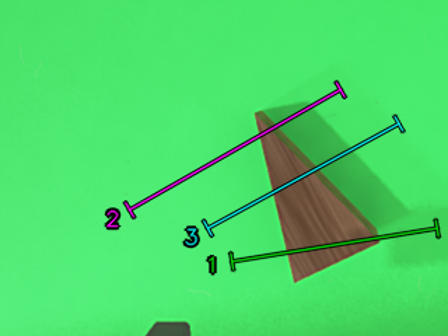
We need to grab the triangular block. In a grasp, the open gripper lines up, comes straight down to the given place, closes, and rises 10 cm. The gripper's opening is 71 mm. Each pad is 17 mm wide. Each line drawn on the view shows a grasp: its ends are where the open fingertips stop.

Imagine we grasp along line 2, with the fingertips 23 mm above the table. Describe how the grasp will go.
The fingers miss it, and close on air.
